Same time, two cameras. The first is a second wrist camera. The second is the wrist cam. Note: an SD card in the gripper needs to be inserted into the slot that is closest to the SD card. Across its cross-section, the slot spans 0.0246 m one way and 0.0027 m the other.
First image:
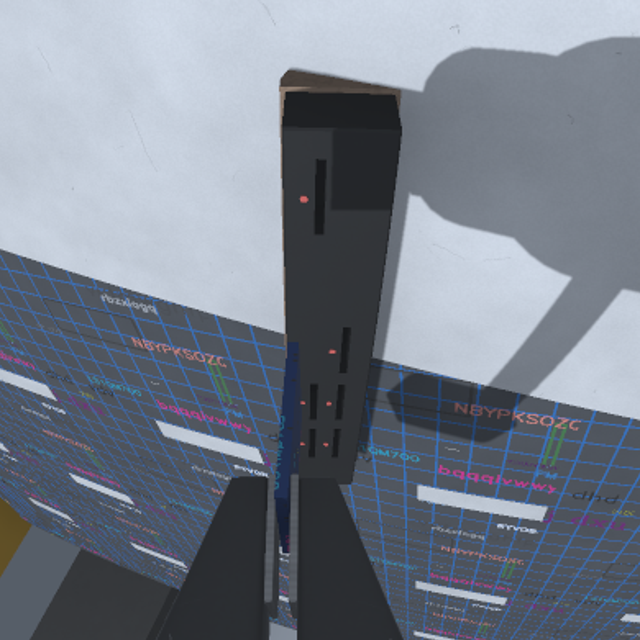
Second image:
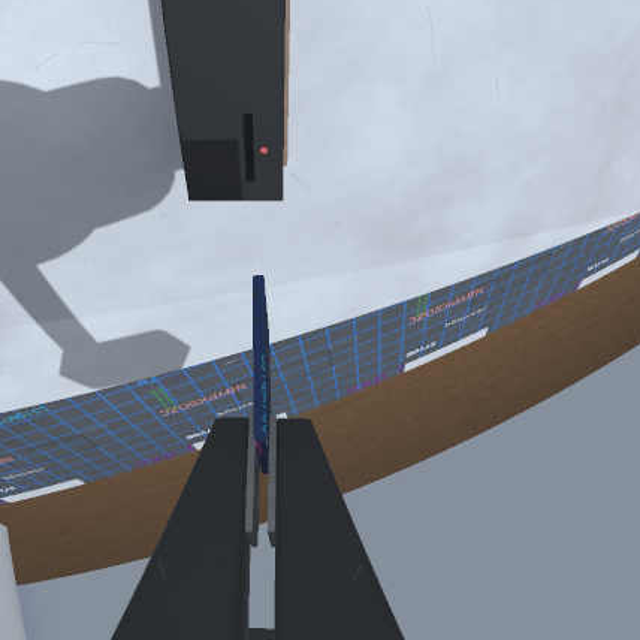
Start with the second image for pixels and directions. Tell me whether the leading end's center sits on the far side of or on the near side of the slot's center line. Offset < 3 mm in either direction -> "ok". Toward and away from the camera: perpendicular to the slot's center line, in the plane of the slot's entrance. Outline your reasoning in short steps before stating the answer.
The second image: leading end at (261, 306), slot at (248, 149)
The first image: leading end at (295, 381), slot at (320, 198)
Let g be the gap along the axis, d the offset away from the second image's camera, and s the offset to the right in the second image
s ≈ 4.4 mm
In the second image it looks 31.7 mm out along the axis: 0.65 g + 0.76 d - 0.02 s = 31.7
In the first image it looks 35.9 mm out along the axis: 0.62 g - 0.78 d - 0.06 s = 35.9
Solving: g = 53.4 mm, d = -3.9 mm
Final answer: Near side
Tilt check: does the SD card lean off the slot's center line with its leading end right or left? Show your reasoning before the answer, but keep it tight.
Leading end at (261, 306)
30 mm back along its center line: (264, 448)
If it were straight, that would be at (259, 446)
The difference has a component of 4.8 px right
At about 5.62 px/mm, that's 4.8 / 5.62 = 0.9 mm
Its back end leans asin(0.9 / 30) = 2° that way, so its leading end points left
Final answer: Left
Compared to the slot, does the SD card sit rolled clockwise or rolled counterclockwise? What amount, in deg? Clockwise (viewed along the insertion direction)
2 degrees counterclockwise
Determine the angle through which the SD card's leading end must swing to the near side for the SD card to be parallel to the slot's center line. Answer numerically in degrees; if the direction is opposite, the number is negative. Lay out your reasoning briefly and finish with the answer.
If it were straight, the SD card would be seen about 57° from end-on
It's seen about 60° from end-on
Its back end leans 60 - 57 = 3° to the far side, so its leading end points to the near side
Final answer: -3
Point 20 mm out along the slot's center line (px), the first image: (319, 253)
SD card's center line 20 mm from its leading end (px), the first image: (288, 468)
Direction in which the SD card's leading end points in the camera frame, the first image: [0.04, -0.64, 0.77]
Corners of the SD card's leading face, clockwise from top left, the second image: (252, 274), (264, 274), (269, 333), (259, 333)
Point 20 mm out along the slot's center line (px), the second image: (245, 202)
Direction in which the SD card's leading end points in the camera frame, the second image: [-0.03, -0.76, 0.65]
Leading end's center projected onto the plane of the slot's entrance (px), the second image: (265, 139)
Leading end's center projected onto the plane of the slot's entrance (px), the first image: (302, 209)
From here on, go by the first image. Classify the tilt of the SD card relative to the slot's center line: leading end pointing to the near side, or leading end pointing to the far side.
Far side
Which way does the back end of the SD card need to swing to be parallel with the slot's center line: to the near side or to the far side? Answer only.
Far side
